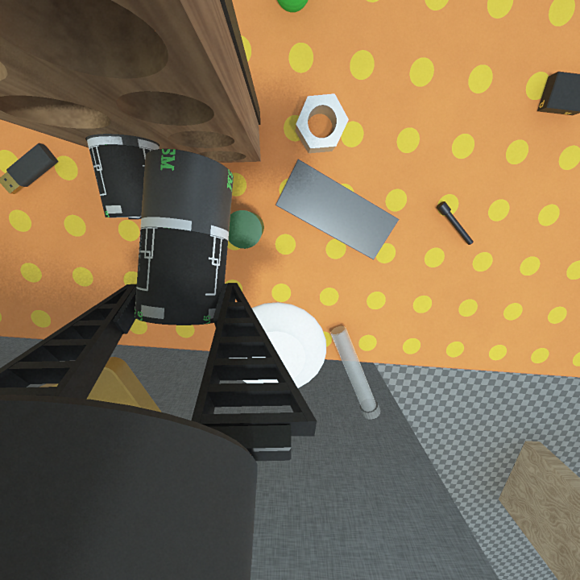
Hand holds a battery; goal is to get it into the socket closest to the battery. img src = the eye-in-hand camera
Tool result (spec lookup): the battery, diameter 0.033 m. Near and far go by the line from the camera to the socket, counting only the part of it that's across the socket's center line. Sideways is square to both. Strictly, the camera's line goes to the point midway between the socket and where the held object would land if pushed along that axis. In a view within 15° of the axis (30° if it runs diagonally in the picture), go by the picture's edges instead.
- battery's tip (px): x=192, y=168
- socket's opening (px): x=168, y=111
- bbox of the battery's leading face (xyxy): [145, 147, 233, 184]
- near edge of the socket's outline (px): x=164, y=92
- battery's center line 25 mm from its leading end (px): x=187, y=230

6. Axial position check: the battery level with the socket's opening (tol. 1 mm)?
no
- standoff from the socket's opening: 20.4 mm
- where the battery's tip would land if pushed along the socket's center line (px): x=184, y=110

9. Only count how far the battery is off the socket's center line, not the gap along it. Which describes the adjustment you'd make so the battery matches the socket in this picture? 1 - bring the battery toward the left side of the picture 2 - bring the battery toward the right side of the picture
1

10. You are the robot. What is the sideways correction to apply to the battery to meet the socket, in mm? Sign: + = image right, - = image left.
-5.7 mm

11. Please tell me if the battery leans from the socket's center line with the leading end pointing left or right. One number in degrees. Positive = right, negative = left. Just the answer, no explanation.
11.9

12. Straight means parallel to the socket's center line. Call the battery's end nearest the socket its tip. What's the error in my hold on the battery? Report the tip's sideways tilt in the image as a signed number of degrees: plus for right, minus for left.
11.9°

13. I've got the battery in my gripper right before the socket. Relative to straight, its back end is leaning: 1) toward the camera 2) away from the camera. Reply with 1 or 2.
1

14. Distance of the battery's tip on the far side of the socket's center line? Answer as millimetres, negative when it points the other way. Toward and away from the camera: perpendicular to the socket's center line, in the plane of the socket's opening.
-2.3
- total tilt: 16.2 degrees
